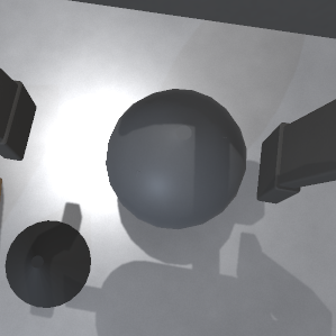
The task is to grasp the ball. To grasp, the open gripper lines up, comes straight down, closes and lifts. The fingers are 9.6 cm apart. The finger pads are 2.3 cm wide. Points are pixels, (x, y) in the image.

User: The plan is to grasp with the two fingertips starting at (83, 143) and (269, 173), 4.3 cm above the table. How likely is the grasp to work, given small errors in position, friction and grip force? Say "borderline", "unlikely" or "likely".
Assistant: likely
